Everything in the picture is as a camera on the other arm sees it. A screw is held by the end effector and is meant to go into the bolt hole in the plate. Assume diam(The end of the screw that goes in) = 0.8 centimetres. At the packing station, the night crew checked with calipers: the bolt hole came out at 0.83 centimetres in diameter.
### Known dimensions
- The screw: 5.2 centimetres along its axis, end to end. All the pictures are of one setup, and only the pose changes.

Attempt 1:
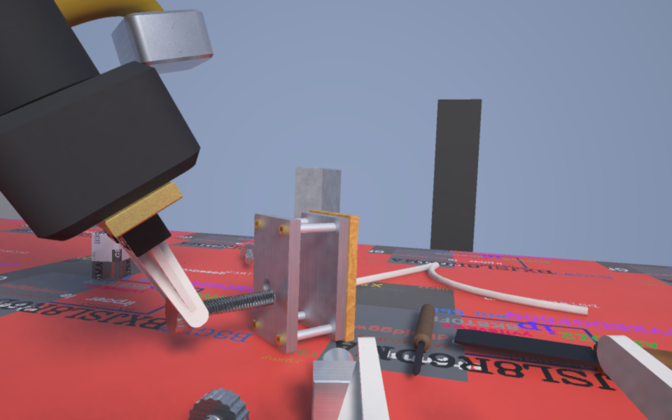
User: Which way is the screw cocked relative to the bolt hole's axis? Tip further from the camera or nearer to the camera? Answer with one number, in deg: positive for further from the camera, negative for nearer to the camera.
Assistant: 0

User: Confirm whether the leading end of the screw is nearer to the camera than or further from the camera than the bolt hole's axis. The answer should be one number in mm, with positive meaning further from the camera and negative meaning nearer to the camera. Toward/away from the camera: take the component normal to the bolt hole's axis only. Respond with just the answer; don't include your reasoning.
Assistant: -8.7

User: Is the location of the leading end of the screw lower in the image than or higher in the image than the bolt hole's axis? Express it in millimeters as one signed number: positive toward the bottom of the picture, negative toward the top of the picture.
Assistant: 6.4
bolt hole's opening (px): (267, 286)
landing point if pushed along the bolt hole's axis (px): (276, 297)
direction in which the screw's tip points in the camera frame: [0.80, -0.02, 0.60]

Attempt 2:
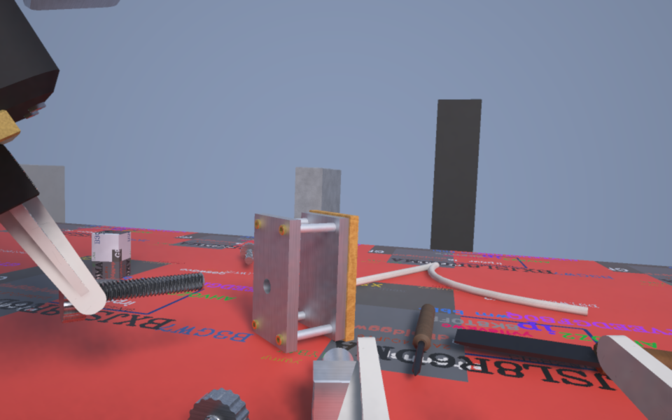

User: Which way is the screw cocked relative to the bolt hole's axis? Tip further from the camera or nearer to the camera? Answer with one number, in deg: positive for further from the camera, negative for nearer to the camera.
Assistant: 0

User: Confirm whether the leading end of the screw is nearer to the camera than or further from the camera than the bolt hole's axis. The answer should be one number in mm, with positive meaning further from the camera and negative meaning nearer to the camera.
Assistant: -28.1

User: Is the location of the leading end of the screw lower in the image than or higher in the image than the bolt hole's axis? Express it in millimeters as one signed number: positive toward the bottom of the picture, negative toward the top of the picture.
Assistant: -6.3
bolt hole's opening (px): (267, 286)
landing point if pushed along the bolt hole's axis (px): (291, 270)
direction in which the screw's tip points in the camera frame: [0.80, -0.01, 0.60]

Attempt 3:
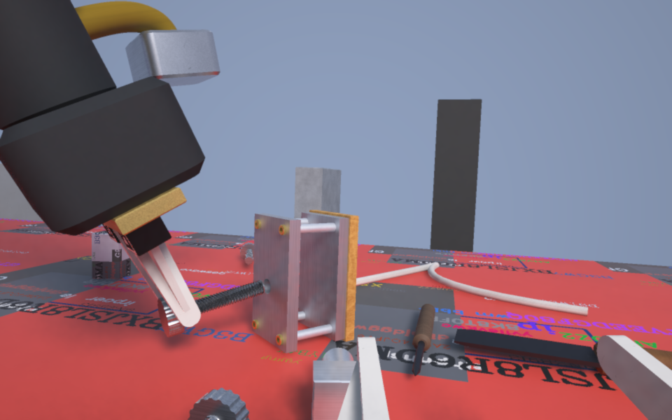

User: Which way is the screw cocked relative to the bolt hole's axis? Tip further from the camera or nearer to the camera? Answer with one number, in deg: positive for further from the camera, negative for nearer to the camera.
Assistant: -5

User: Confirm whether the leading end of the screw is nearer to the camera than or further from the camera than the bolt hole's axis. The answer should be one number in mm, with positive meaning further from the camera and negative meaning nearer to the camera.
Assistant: -0.1

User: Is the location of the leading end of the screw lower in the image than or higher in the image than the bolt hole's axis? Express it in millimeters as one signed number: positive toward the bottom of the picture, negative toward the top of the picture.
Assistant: -0.1
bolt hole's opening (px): (267, 286)
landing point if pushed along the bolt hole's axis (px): (267, 286)
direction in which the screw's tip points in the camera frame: [0.82, -0.19, 0.55]

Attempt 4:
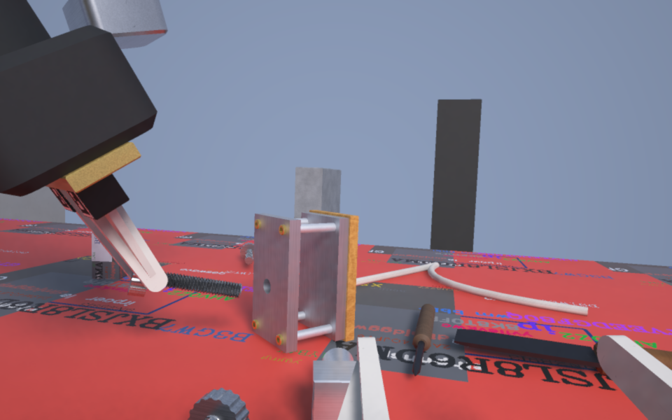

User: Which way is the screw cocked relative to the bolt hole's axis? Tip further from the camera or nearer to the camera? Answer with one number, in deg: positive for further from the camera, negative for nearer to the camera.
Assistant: -9

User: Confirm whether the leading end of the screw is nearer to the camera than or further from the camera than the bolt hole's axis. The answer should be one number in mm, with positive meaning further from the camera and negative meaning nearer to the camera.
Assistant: -1.8

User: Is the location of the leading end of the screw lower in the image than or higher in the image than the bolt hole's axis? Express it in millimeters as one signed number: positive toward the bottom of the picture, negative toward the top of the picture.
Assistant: 0.5
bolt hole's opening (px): (267, 286)
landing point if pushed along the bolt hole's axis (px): (268, 286)
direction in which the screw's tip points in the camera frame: [0.88, 0.22, 0.42]

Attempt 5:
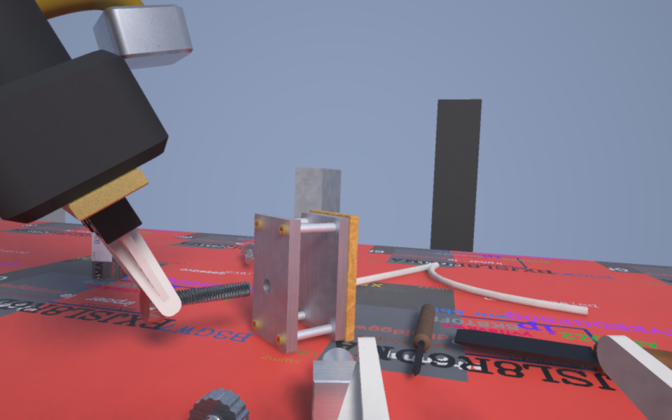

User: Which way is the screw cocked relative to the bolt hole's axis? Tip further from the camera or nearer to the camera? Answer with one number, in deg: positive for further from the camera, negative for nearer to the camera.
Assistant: 0

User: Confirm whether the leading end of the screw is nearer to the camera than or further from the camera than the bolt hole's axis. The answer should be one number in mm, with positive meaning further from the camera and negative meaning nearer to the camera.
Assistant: 0.0

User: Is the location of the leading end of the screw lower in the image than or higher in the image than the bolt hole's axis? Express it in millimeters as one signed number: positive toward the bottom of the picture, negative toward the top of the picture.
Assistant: 0.0
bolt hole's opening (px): (267, 286)
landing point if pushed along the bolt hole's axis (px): (267, 286)
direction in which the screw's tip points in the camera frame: [0.80, -0.02, 0.60]

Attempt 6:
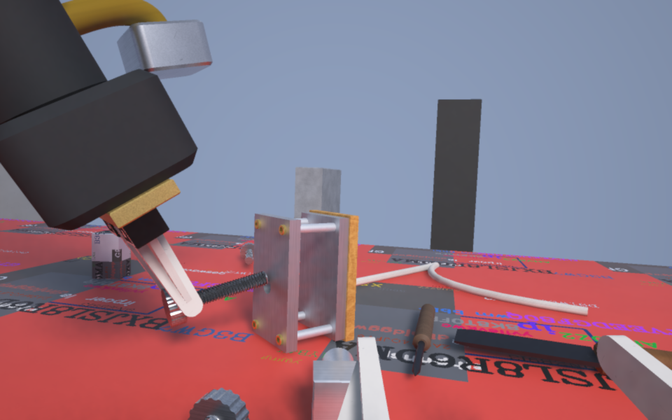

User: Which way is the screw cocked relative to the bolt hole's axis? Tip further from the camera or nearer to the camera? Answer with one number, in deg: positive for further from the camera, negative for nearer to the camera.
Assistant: -8

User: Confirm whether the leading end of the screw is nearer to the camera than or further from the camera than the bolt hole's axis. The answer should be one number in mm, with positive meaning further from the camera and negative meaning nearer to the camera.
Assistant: -1.3

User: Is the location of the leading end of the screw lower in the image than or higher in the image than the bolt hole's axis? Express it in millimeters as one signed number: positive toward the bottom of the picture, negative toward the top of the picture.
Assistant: -4.7
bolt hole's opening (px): (267, 286)
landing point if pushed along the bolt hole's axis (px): (267, 277)
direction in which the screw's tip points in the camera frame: [0.84, -0.21, 0.50]

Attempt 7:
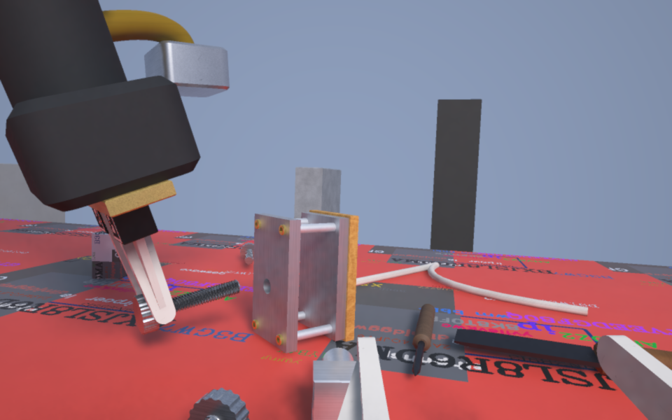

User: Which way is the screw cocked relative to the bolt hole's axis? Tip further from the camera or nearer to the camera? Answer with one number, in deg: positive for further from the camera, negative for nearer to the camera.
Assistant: -2

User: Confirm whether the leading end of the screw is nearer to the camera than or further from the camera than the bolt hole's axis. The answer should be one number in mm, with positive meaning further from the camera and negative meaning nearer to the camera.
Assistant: 12.1

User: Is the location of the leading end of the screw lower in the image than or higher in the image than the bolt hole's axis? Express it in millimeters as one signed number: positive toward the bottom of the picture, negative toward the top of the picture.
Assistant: -2.0
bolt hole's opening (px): (267, 286)
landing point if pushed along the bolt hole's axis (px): (256, 283)
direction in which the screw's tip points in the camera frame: [0.79, -0.17, 0.59]

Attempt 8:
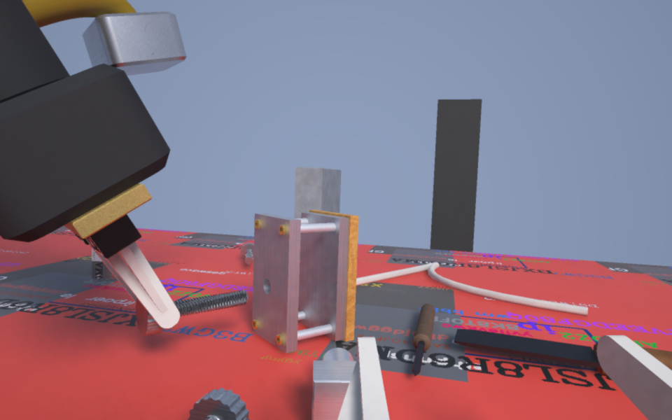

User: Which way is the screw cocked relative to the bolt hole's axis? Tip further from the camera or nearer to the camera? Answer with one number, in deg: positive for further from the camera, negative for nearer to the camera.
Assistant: 2

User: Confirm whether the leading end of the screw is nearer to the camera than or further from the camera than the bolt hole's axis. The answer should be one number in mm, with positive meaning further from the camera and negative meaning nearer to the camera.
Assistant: 1.6

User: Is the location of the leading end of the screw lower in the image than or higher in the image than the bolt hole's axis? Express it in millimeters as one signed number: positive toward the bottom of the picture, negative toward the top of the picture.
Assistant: 4.2
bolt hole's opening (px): (267, 286)
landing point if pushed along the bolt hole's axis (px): (266, 294)
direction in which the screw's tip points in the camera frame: [0.77, -0.03, 0.64]
